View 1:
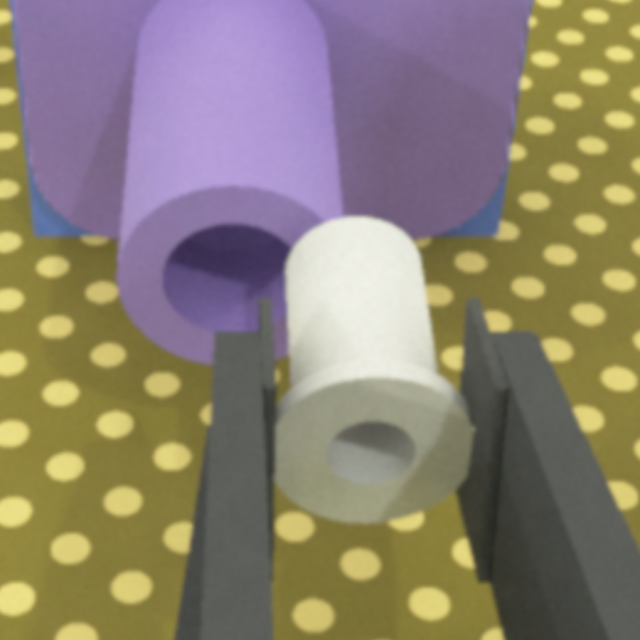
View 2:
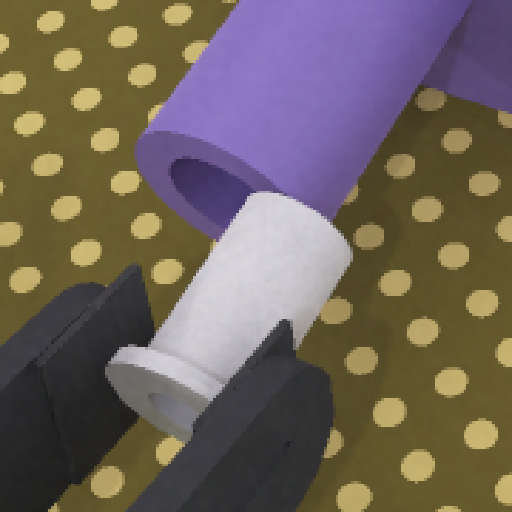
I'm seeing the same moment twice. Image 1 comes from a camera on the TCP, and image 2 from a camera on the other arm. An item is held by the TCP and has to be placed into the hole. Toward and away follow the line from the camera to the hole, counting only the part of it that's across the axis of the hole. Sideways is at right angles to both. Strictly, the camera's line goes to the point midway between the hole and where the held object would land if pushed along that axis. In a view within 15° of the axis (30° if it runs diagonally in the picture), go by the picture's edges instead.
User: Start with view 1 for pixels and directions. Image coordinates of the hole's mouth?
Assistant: (232, 280)
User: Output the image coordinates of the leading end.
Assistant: (353, 271)
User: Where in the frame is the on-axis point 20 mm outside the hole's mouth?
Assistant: (233, 428)
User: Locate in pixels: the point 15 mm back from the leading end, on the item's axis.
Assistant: (364, 381)
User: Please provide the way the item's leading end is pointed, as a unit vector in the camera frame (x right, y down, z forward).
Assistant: [0.00, -0.66, 0.76]
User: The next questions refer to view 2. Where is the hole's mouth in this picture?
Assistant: (224, 200)
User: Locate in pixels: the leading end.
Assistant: (299, 231)
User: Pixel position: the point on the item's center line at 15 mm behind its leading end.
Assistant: (225, 344)
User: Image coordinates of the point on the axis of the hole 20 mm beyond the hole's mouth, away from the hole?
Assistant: (124, 346)
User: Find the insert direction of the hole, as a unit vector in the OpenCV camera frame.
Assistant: [0.41, -0.79, 0.46]
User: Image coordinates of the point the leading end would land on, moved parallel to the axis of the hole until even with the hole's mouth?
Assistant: (307, 217)
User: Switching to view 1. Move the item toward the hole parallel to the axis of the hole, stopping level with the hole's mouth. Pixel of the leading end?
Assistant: (352, 259)
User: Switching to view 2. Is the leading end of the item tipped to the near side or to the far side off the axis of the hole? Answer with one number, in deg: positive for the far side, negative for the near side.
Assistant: 0
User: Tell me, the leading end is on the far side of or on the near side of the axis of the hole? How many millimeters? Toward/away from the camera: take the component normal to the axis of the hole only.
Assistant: Near side, 7.9 mm
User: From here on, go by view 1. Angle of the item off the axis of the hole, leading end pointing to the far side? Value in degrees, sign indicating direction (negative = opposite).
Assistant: 0
